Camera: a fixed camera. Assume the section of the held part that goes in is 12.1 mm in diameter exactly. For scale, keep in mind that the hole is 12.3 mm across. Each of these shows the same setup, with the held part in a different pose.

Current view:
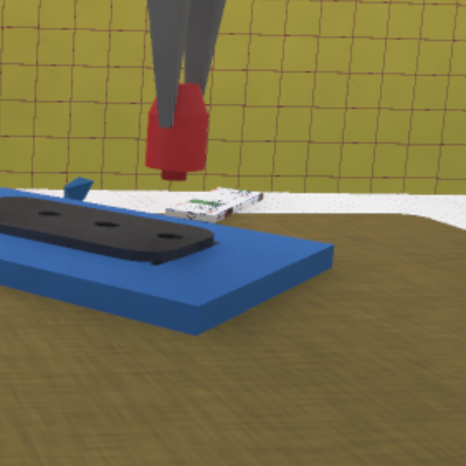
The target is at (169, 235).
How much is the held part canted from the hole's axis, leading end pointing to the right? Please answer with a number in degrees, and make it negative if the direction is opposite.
0

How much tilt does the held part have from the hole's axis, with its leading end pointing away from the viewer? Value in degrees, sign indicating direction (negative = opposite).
0

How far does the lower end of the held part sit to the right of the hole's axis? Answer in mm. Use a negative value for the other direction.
0.0

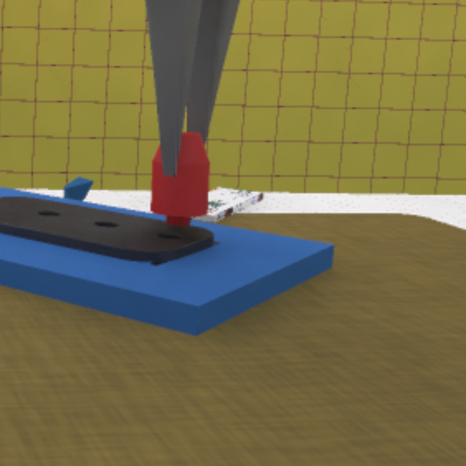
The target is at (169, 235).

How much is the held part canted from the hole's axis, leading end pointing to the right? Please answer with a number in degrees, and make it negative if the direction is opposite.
2

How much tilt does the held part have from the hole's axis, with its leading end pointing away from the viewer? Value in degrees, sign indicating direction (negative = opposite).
-1

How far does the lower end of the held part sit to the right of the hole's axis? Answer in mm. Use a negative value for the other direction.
3.7

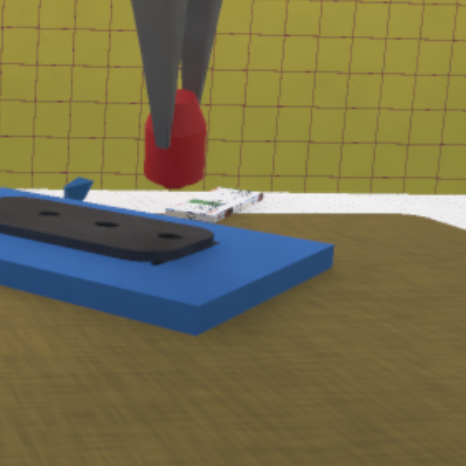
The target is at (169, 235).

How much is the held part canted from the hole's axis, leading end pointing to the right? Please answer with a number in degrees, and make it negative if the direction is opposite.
2

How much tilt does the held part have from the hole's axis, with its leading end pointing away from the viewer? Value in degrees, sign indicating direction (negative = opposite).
19

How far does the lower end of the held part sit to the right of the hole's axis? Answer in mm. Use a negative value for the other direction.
0.0

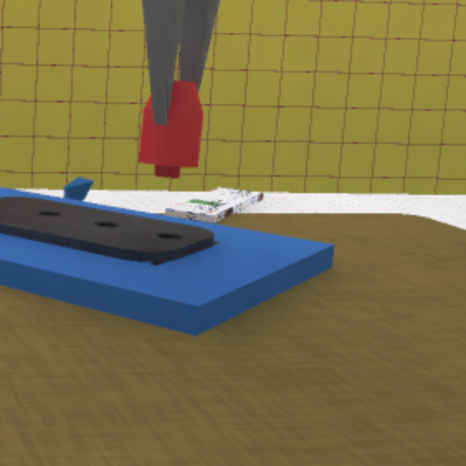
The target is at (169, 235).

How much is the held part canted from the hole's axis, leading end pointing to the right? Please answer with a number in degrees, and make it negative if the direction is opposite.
-2

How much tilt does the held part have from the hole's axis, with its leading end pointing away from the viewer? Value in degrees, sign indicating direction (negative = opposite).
-5

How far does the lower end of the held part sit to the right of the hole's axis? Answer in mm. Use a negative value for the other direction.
-3.4

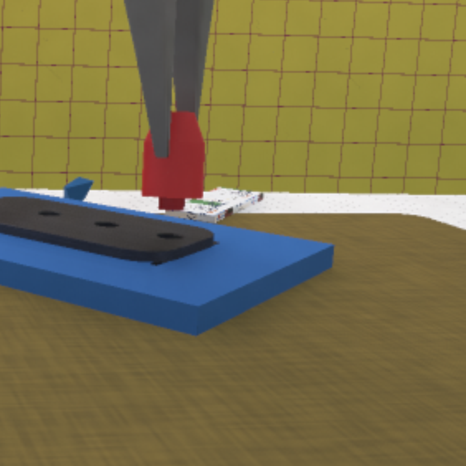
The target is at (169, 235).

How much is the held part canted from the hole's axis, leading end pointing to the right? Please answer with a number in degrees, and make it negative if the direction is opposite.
1

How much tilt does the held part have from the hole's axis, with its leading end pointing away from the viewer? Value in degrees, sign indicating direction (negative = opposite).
-9

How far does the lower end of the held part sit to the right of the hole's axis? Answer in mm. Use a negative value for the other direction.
-0.2

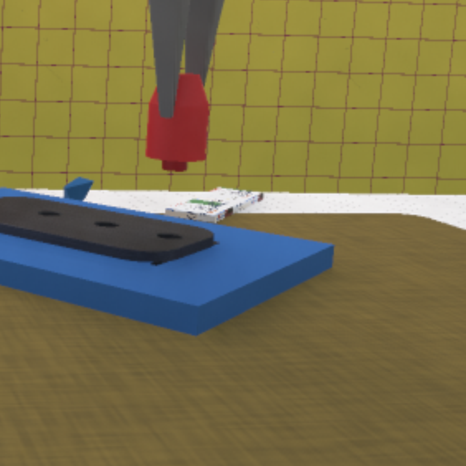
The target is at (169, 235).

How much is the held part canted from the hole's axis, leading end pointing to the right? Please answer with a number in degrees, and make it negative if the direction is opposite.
0

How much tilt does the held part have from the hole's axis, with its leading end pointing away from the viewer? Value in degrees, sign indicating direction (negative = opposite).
0

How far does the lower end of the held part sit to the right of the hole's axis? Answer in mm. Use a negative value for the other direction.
-0.1

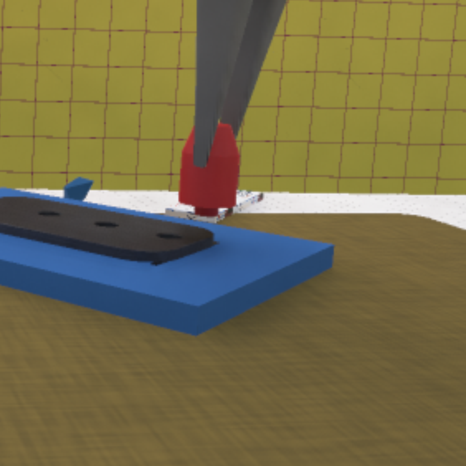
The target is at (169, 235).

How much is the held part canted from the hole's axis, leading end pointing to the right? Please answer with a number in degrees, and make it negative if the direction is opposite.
0

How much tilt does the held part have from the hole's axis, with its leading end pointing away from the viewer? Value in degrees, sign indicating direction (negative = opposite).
0

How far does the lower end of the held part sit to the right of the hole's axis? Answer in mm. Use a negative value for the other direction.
16.5
